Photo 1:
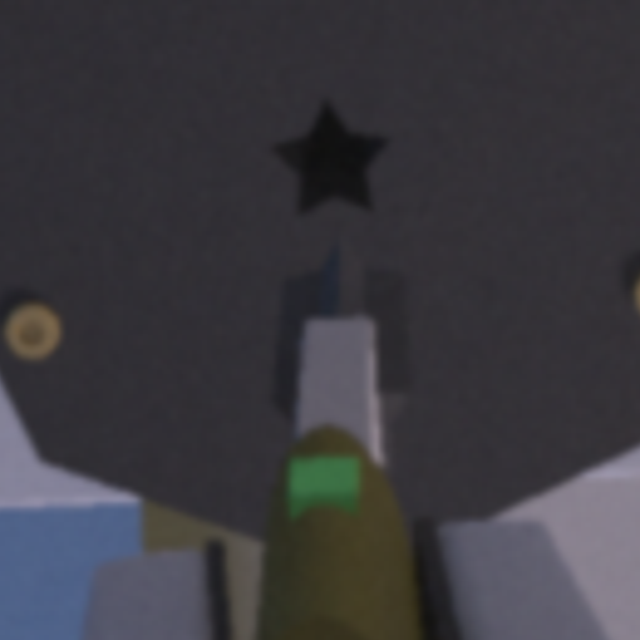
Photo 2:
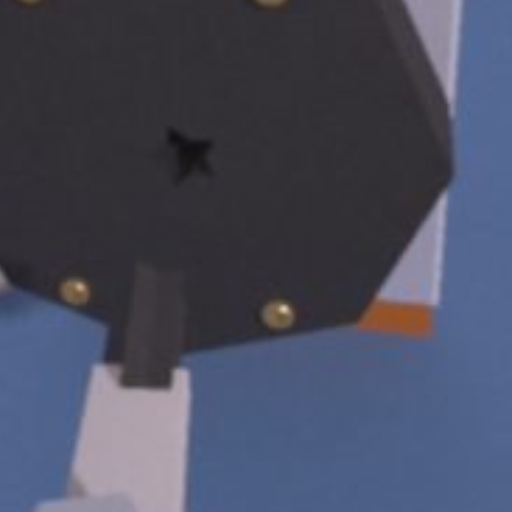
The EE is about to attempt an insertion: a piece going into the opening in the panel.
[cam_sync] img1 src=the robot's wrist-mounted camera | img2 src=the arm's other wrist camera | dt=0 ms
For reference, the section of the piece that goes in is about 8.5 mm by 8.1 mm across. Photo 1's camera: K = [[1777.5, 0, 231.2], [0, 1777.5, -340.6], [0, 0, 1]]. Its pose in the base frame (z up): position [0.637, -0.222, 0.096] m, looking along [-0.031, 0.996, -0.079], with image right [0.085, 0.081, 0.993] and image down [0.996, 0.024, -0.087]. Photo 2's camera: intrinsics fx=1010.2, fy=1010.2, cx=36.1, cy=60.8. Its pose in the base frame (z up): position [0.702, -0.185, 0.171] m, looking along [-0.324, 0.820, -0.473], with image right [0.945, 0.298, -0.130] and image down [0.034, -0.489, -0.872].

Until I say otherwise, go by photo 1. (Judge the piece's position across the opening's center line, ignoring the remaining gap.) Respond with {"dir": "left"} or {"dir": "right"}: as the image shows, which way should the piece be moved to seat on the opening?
{"dir": "left"}

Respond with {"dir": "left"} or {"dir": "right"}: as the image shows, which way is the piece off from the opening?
{"dir": "right"}

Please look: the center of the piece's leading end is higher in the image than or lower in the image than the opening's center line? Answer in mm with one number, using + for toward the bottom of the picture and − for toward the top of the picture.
2

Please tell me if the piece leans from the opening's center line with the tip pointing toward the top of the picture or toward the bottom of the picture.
Up
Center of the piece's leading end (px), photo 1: [345, 292]
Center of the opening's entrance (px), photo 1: [331, 162]
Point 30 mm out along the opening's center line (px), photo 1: [320, 274]
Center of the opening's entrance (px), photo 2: [183, 156]
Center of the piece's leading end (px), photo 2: [153, 286]
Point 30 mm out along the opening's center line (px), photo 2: [137, 302]
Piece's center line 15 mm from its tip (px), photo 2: [140, 384]
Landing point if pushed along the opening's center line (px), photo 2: [195, 148]
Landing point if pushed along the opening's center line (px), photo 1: [351, 182]

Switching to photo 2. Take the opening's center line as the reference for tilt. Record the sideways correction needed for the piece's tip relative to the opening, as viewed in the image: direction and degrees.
Right, 6°

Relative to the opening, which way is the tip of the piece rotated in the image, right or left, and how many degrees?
Left, 6 degrees
